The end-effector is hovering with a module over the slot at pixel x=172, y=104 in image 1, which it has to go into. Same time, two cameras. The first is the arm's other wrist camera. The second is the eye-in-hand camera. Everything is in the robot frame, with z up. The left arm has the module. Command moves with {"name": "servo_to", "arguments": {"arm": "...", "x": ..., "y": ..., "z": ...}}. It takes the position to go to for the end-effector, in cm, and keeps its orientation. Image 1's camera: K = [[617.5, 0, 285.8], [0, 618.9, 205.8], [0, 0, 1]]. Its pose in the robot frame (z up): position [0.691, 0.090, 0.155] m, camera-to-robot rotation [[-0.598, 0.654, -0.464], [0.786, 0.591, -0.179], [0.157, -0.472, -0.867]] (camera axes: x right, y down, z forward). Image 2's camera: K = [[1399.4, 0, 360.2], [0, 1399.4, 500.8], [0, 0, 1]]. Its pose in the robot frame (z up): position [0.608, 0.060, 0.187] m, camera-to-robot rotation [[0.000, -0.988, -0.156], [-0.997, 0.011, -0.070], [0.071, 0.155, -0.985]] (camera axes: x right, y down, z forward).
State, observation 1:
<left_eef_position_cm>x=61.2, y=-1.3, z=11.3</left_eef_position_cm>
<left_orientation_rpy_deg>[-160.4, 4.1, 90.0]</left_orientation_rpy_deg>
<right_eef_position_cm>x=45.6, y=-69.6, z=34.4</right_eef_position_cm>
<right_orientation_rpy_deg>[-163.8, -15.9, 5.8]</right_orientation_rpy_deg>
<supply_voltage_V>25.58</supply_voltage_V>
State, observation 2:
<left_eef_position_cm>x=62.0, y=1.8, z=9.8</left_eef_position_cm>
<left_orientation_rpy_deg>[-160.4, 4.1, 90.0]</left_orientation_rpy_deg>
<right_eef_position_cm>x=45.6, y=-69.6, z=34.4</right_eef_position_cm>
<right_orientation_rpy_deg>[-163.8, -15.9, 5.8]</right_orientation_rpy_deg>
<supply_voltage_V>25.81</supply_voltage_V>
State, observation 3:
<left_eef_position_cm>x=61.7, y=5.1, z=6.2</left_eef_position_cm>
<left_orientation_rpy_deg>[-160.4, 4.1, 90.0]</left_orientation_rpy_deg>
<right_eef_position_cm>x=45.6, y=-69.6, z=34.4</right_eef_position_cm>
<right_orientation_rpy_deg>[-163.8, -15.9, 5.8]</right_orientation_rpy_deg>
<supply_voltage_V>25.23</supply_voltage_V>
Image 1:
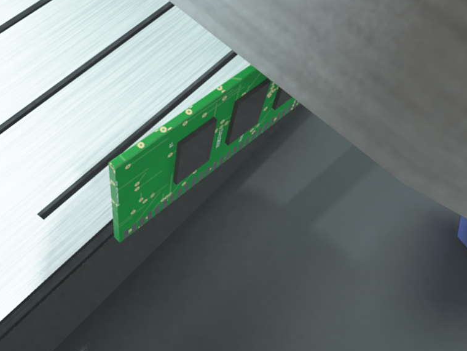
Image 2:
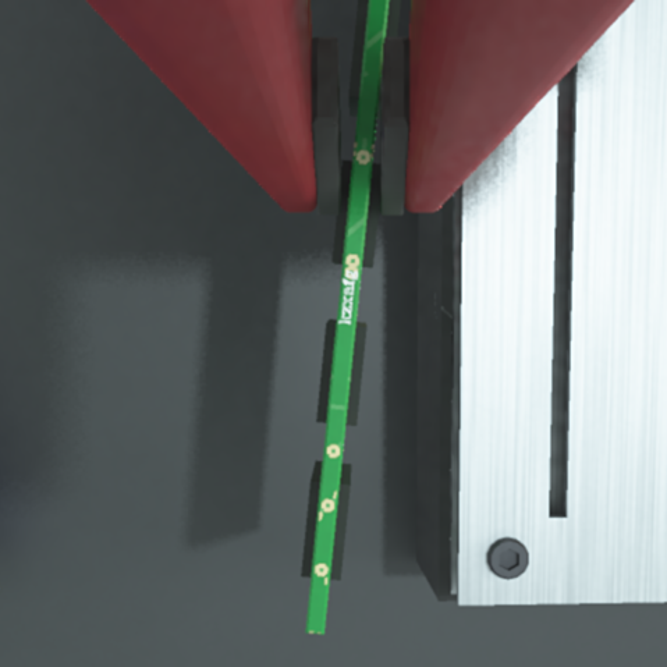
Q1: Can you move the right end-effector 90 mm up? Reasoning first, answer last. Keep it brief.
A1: Now at x=45.6, y=-69.6, z=34.4
Move by x=0.0, y=0.0, z=9.0
x: 45.6 + 0.0 = 45.6
y: -69.6 + 0.0 = -69.6
z: 34.4 + 9.0 = 43.4
So: {"name": "servo_to", "arguments": {"arm": "right", "x": 45.6, "y": -69.6, "z": 43.4}}
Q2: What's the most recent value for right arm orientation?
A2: [-163.8, -15.9, 5.8]
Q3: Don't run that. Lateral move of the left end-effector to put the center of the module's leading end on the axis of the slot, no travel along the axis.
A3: {"name": "servo_to", "arguments": {"arm": "left", "x": 62.1, "y": 2.8, "z": 6.2}}
